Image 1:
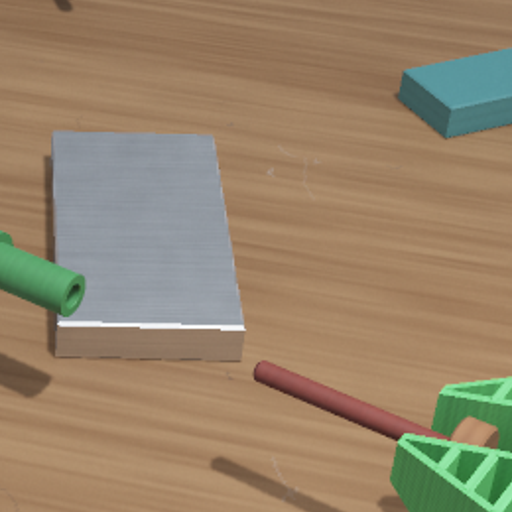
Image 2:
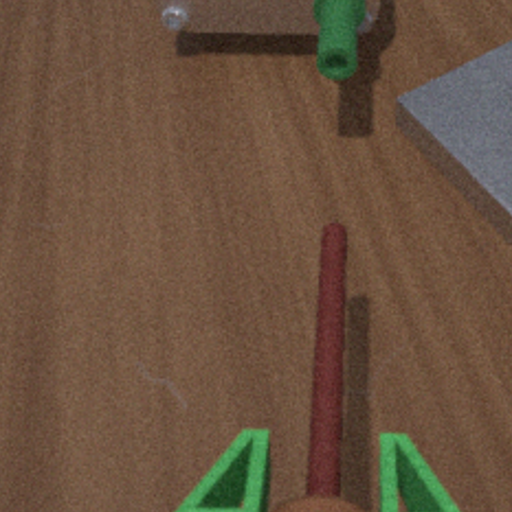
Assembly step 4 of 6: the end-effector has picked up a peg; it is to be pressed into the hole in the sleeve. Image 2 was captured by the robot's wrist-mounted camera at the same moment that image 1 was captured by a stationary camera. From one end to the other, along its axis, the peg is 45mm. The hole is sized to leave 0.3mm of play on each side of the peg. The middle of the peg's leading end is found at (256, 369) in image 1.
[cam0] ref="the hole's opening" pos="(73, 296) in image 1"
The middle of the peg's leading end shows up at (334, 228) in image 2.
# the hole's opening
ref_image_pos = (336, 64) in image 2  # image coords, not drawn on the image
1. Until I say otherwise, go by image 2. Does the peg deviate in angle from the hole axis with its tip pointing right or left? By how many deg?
0°
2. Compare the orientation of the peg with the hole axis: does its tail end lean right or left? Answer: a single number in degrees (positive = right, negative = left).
0
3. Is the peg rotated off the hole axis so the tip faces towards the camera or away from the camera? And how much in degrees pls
0°
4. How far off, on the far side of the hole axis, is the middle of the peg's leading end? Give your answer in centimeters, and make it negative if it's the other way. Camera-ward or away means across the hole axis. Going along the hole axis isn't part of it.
0.0
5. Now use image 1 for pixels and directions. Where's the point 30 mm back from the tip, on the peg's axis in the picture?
(404, 431)
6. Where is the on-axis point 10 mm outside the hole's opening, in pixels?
(116, 314)
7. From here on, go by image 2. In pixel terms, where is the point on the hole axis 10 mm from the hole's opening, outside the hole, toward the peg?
(334, 97)
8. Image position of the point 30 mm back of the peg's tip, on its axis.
(325, 434)
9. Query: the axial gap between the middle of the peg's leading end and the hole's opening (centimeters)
4.0 cm
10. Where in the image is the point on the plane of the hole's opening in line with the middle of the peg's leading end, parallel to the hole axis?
(341, 64)
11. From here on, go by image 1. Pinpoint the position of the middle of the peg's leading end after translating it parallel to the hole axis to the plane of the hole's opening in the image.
(76, 293)
